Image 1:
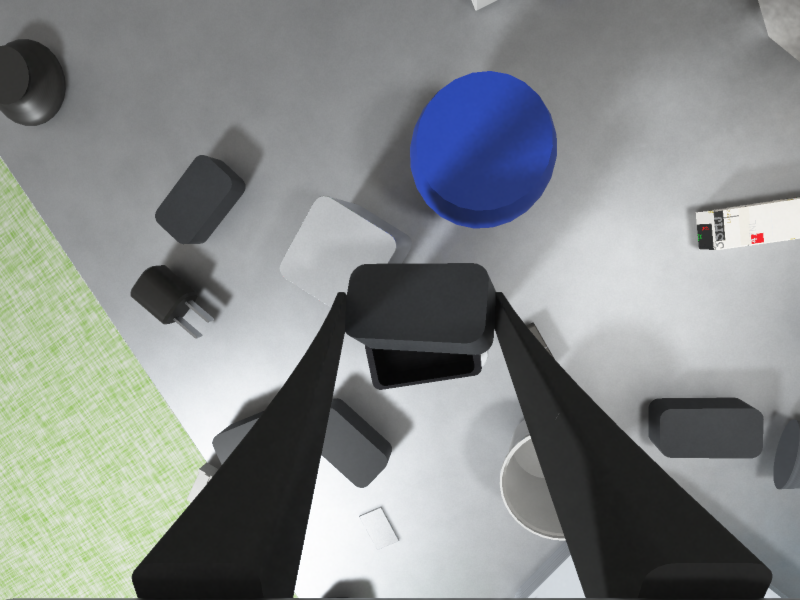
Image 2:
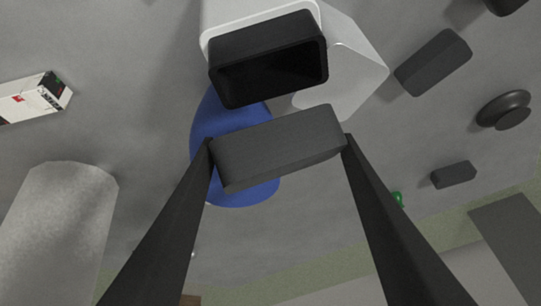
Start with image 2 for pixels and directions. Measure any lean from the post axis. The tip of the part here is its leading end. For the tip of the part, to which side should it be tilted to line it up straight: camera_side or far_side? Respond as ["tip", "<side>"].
["tip", "far_side"]

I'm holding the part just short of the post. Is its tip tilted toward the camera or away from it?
Toward the camera.

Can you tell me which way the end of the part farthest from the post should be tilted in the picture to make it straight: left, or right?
Left

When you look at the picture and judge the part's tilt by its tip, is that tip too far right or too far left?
The tip is too far left.

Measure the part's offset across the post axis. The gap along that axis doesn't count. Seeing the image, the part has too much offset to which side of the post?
The left

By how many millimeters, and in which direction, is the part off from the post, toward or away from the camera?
17.4 mm away from the camera

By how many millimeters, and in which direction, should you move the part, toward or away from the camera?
17.4 mm toward the camera
